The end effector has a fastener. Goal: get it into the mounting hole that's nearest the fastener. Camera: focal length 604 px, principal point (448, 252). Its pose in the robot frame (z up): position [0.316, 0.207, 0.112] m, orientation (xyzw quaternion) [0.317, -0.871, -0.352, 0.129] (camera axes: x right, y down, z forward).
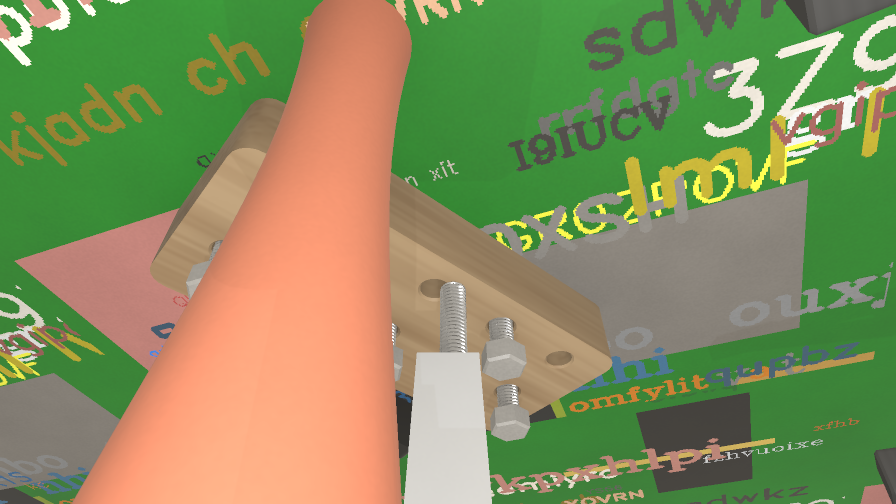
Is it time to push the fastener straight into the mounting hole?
Not yet. Move the fastener 4.2 mm left and 0.6 mm away from the camera. Then guide it straight in.

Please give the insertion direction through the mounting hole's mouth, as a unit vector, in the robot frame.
[0.00, 0.00, -1.00]

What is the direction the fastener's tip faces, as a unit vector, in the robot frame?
[0.02, -0.02, -1.00]

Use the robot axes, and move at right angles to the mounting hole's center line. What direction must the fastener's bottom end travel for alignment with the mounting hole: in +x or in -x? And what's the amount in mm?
2.9 mm +x

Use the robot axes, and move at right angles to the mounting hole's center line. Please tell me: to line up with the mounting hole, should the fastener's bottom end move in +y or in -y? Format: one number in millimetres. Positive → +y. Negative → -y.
+3.1
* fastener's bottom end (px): (453, 289)
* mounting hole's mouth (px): (434, 290)
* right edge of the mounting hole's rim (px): (449, 290)
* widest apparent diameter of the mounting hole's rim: 29 px
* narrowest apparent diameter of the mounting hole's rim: 19 px
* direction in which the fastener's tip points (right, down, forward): [0.00, -0.71, 0.70]

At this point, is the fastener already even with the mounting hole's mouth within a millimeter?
yes
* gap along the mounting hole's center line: 0.2 mm
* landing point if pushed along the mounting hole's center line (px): (453, 288)
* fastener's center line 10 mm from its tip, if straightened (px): (453, 323)
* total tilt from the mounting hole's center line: 1°
